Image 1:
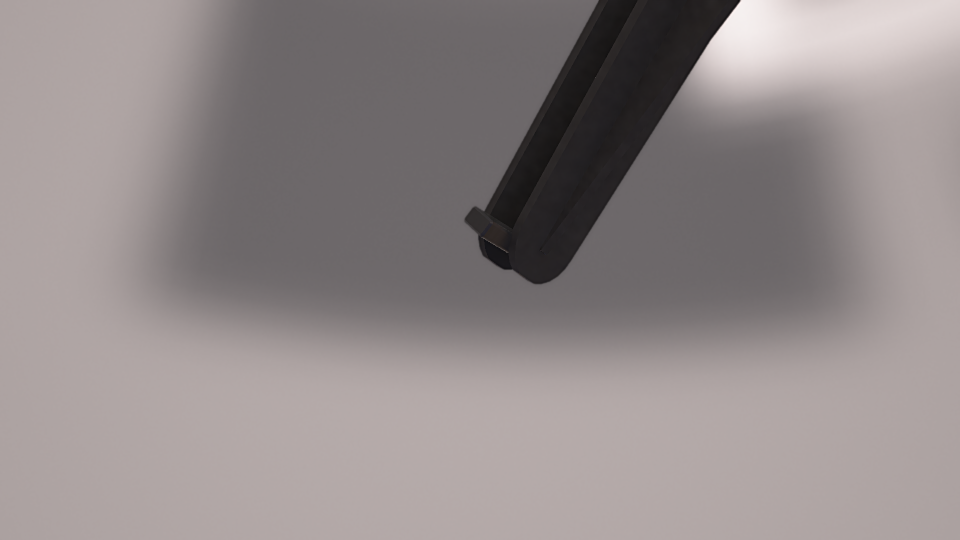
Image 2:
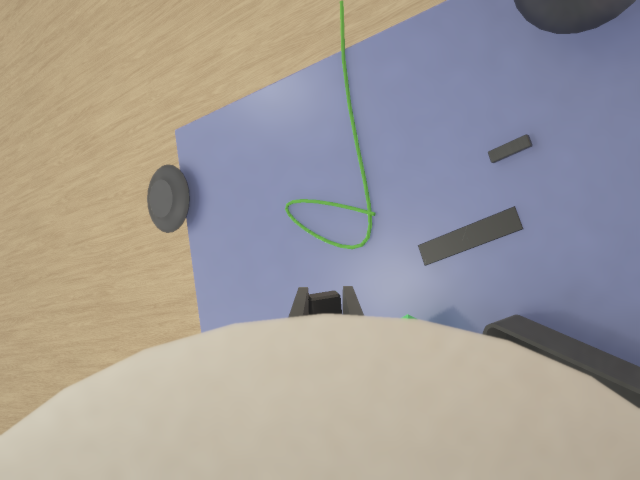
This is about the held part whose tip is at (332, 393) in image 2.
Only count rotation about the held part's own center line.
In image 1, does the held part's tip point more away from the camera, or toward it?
toward
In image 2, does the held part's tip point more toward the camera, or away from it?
away
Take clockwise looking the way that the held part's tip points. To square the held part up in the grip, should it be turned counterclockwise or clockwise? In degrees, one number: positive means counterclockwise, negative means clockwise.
-13
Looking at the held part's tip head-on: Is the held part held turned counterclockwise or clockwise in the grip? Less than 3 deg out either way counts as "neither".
clockwise
